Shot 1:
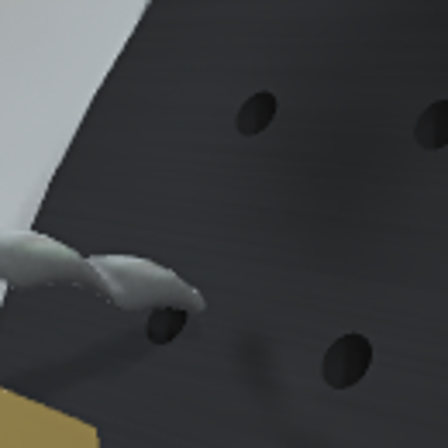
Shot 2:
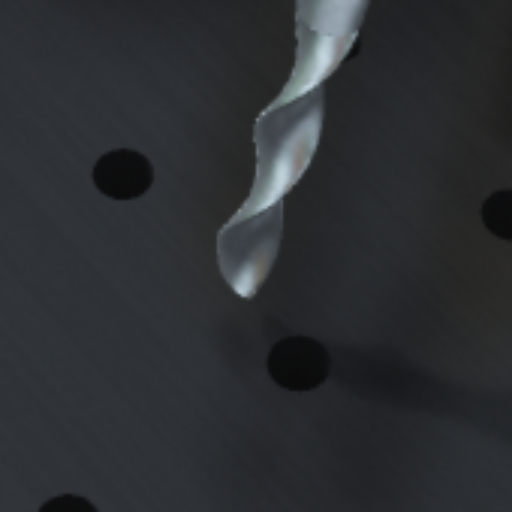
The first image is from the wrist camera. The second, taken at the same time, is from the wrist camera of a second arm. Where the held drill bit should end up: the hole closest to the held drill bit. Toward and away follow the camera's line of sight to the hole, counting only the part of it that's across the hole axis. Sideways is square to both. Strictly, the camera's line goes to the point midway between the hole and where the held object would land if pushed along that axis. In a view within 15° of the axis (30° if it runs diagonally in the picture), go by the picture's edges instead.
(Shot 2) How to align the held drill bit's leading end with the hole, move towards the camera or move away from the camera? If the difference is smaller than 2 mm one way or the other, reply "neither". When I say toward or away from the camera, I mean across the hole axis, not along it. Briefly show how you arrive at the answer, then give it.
Shot 2: leading end at [236, 275], hole at [298, 363]
Shot 1: leading end at [187, 298], hole at [167, 320]
Let g be the gap along the axis, d the offset away from shot 2's camera, and s the offset to the right in shot 2
s ≈ -6.5 mm
In shot 2 it looks 7.8 mm out along the axis: 0.51 g + 0.86 d + 0.02 s = 7.8
In shot 1 it looks -0.5 mm out along the axis: 0.75 g - 0.59 d + 0.31 s = -0.5
Solving: g = 6.3 mm, d = 5.5 mm
So: Towards
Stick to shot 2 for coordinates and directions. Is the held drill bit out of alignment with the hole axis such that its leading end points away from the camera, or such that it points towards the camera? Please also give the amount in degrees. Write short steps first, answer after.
If it were straight, the held drill bit would be seen about 32° from end-on
It's seen about 45° from end-on
Its tail end leans 45 - 32 = 13° away from the camera, so its leading end points towards the camera
So: Towards, 13°
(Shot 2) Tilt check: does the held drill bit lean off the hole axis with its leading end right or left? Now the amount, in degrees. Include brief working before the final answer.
Leading end at [236, 275]
30 mm back along its center line: [316, 47]
If it were straight, that would be at [245, 89]
The difference has a component of 68.3 px right
At about 11.38 px/mm, that's 68.3 / 11.38 = 6.0 mm
Its tail end leans asin(6.0 / 30) = 12° that way, so its leading end points left
So: Left, 12°
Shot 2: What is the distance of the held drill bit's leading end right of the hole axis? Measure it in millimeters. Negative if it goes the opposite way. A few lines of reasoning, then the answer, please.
Leading end at [236, 275], hole at [298, 363]
Gap along the axis ≈ 6.4 mm
Pushed straight in, it lands at [234, 310]
Its miss has a component of 67.4 px left
Scale that way ≈ 10.3 px/mm
Offset = 67.4 / 10.3 = 6.5 mm
So: -6.5
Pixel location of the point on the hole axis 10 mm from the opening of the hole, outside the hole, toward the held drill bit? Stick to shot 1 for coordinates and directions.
[112, 283]
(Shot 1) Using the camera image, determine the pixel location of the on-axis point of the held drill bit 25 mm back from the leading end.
[13, 258]
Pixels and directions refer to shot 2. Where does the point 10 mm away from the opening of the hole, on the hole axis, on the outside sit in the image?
[303, 308]
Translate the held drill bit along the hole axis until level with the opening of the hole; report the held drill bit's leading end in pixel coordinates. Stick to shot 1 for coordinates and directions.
[221, 322]
